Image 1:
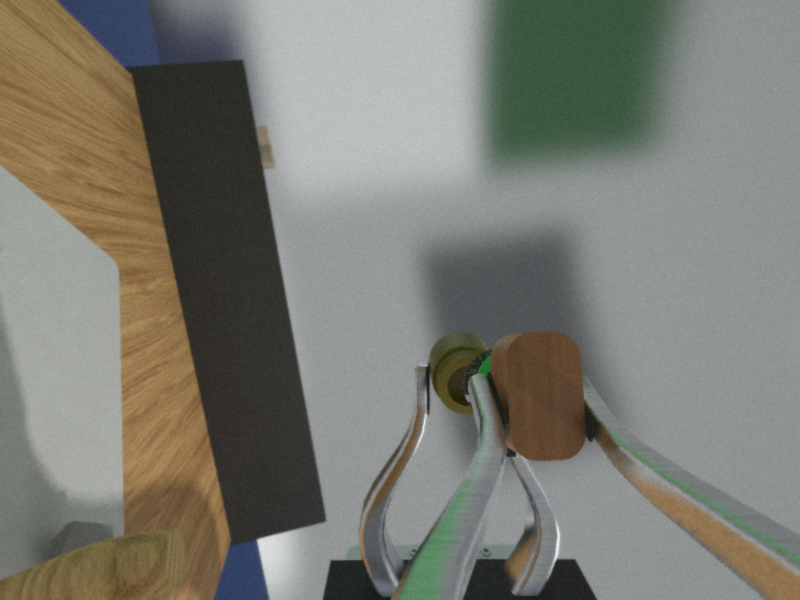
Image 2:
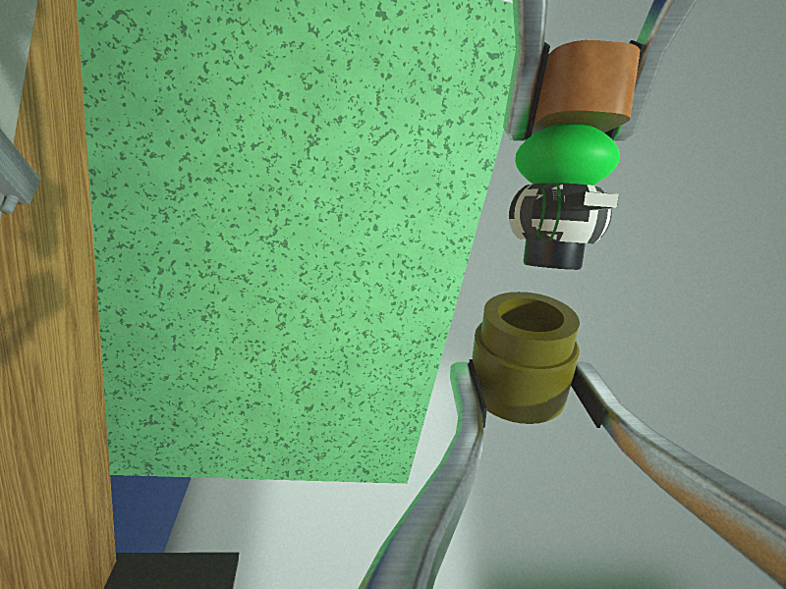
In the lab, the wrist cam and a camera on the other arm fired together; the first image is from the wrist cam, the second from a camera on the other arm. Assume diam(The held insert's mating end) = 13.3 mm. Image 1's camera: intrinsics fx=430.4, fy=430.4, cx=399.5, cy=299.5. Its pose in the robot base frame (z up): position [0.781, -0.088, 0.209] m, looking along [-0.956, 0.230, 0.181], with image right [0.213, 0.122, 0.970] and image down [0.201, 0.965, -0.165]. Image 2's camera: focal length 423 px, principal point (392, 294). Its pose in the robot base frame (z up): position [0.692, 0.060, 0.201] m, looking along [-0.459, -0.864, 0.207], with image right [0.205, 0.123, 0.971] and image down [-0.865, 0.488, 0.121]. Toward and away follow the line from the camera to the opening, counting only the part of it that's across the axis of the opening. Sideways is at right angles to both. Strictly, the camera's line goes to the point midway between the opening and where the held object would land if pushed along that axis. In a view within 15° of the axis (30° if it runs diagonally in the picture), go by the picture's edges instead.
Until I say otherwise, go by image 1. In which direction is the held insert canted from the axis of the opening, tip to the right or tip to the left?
Left
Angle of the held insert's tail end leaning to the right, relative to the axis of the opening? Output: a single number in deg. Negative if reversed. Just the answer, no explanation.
12
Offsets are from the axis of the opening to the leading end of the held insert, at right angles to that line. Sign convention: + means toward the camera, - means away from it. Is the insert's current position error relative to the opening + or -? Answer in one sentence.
The error is +.
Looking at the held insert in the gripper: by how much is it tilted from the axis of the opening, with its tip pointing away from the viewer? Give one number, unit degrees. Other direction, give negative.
18
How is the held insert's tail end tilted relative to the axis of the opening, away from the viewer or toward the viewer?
Toward
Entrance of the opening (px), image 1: (468, 386)
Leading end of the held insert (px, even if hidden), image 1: (489, 383)
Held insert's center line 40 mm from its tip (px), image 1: (538, 393)
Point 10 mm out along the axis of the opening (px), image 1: (473, 399)
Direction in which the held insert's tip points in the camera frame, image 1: [-0.08, 0.13, 0.99]
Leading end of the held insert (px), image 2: (551, 266)
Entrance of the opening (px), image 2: (530, 314)
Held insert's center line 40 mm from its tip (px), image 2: (573, 89)
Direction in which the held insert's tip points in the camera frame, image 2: [-0.07, 0.99, 0.15]
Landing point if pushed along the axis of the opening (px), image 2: (544, 302)
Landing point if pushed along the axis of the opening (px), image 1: (483, 371)
